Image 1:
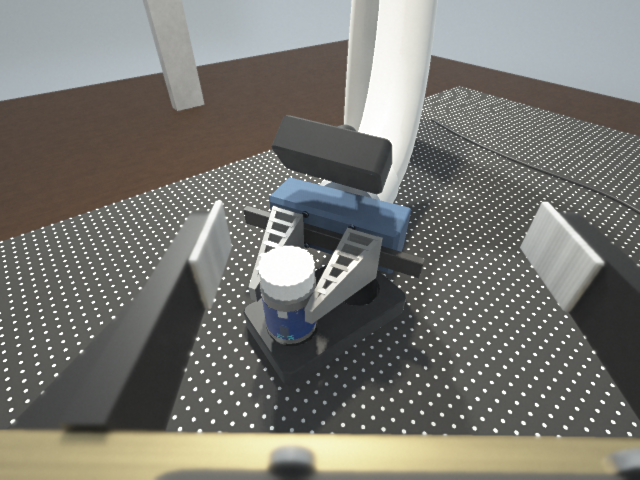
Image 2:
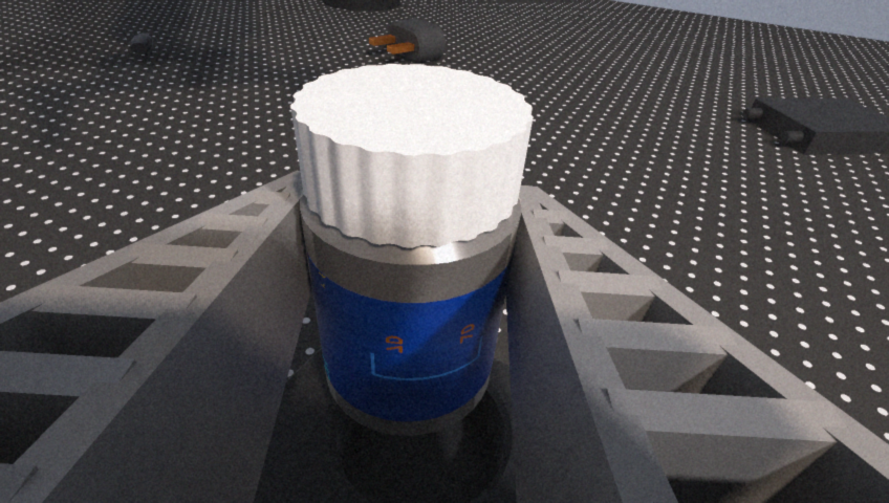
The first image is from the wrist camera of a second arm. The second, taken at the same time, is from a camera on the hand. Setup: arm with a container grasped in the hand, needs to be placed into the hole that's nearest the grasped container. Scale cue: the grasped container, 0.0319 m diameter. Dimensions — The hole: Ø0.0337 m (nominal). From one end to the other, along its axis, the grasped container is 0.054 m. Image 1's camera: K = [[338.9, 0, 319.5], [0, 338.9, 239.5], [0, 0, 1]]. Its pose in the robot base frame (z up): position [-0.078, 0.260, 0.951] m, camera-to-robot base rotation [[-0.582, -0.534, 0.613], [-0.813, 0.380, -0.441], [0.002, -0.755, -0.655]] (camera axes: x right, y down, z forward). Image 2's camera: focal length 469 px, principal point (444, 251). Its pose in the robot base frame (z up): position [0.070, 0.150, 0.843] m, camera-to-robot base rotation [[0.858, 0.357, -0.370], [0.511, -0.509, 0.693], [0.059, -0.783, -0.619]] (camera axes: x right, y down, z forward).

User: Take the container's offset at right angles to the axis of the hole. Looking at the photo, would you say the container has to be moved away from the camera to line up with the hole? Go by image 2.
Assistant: No
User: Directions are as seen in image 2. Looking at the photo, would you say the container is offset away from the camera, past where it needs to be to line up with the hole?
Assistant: Yes
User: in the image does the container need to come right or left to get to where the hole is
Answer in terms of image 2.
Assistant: right
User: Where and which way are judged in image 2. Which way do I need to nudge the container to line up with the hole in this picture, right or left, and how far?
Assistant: Right, 3.0 mm
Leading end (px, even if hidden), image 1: (291, 323)
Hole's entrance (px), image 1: (293, 322)
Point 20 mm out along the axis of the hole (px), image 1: (291, 304)
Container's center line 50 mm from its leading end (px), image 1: (286, 269)
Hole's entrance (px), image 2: (421, 424)
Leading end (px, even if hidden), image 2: (409, 366)
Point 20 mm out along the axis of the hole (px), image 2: (425, 361)
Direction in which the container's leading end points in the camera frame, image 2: [-0.06, 0.78, 0.62]
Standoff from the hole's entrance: 9.4 mm
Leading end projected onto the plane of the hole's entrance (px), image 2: (408, 394)
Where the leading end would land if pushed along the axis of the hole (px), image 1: (292, 332)
